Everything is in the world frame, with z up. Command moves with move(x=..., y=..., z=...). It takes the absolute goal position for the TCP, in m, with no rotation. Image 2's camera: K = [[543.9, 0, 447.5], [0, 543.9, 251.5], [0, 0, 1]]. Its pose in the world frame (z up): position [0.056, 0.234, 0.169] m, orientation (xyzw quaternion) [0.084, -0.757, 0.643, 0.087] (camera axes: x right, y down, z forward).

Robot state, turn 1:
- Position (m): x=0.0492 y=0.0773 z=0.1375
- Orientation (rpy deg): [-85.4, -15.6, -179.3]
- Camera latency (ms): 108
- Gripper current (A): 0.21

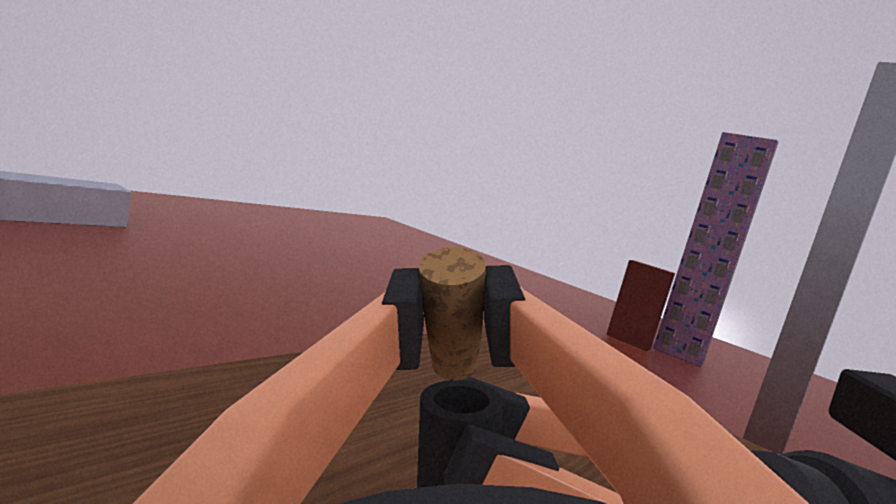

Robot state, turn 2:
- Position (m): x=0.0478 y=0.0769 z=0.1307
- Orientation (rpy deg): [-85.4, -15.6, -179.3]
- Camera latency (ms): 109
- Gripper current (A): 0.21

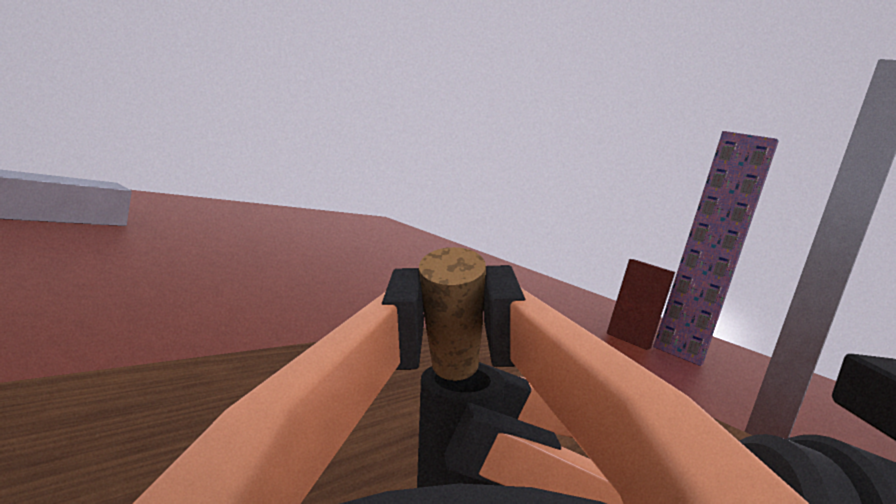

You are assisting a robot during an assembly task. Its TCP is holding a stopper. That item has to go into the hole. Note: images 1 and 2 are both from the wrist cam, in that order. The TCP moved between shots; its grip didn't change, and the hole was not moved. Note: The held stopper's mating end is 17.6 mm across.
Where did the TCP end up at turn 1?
x=0.0492 y=0.0773 z=0.1375

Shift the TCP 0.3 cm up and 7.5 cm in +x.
move(x=0.1228, y=0.0769, z=0.1337)

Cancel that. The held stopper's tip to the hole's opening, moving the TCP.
move(x=0.0442, y=0.0766, z=0.1260)
